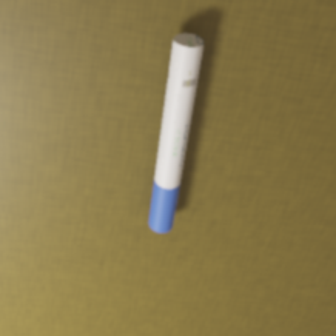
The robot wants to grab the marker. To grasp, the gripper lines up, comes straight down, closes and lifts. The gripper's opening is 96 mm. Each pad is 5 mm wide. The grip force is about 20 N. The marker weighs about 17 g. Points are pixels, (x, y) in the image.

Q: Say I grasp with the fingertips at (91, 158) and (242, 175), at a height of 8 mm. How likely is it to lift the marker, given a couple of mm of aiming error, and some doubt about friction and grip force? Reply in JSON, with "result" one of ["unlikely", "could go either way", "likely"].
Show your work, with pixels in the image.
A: Way in: clear.
The fingers overlap it by 8 mm from their tips.
Width at the pads: 15 mm
Once gripped, the pads press on it head-on.
Weight: about 17 g
Center of mass: (173, 143), 19 mm horizontally from the middle of where it's gripped
The pads can hold that.
Answer: {"result": "likely"}
